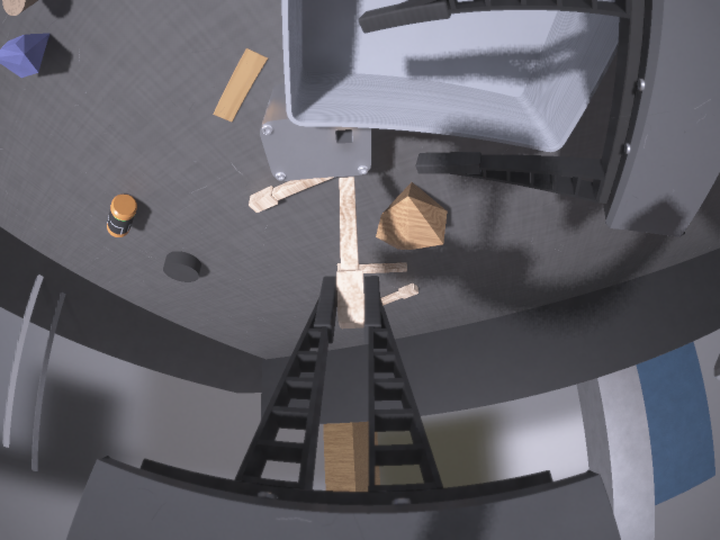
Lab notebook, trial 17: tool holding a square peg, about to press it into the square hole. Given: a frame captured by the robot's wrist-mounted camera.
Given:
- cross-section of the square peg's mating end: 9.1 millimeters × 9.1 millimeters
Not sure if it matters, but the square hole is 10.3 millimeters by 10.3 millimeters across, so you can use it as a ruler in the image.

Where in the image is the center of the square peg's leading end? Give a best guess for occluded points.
(347, 182)
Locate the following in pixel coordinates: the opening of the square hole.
(344, 136)
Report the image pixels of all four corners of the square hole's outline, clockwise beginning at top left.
(335, 130), (352, 129), (353, 142), (336, 143)
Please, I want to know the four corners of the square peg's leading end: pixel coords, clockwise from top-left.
(339, 177), (354, 177), (354, 186), (340, 187)
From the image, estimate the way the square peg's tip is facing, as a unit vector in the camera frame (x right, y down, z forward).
[-0.04, -0.91, 0.41]
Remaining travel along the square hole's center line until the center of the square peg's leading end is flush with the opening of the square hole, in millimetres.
19 mm
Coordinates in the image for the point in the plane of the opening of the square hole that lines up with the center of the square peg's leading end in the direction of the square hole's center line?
(346, 162)
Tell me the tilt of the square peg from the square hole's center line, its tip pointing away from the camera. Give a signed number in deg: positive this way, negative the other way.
-5
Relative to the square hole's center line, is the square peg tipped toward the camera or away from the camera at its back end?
away
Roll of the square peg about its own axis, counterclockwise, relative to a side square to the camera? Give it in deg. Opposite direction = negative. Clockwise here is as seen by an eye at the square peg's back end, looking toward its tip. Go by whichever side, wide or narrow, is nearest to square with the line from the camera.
2
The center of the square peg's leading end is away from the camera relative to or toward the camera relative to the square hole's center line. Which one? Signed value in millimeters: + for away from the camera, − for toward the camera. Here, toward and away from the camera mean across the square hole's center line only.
21
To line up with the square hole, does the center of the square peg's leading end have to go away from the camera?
no
